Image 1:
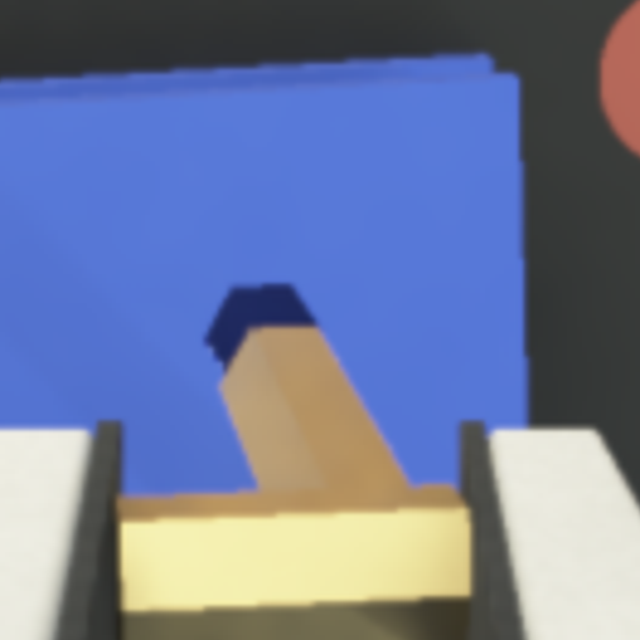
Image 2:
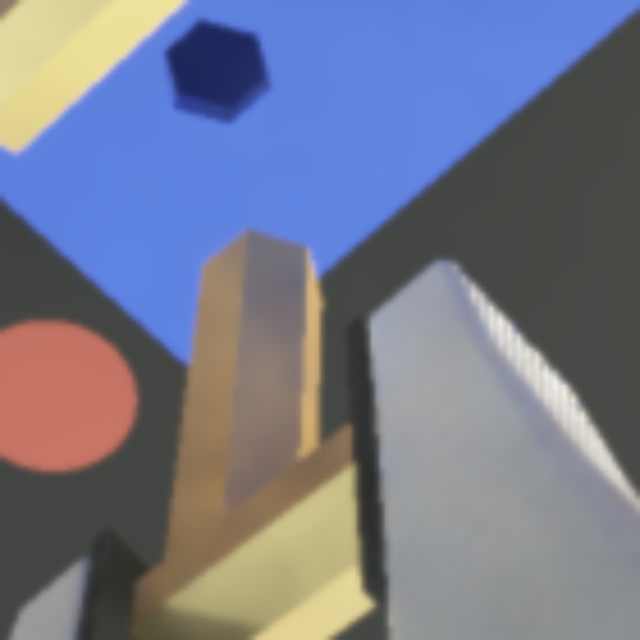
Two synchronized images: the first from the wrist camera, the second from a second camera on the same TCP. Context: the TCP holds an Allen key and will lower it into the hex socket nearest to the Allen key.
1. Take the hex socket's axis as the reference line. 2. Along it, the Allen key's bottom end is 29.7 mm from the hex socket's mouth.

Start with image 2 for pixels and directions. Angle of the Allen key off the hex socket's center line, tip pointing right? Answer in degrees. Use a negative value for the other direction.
0

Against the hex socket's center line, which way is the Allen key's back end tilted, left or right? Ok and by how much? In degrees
0°

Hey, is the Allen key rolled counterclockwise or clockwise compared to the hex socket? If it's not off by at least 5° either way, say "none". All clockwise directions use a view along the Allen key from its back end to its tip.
none

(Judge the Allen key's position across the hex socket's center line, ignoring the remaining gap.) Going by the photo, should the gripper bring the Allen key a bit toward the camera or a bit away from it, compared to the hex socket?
A bit toward the camera, 2 mm.

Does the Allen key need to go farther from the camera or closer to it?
Closer to the camera, by 2 mm.
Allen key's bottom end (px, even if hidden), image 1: (283, 381)
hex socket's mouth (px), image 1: (263, 336)
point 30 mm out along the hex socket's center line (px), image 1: (315, 451)
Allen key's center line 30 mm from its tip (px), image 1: (358, 533)
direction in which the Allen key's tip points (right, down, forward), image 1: [-0.13, -0.16, 0.98]
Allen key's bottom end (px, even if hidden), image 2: (262, 279)
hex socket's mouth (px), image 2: (215, 72)
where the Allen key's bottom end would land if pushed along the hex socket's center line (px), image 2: (273, 97)
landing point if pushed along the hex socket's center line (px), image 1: (236, 277)

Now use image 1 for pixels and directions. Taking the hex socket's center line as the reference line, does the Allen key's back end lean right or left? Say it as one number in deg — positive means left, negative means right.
-1
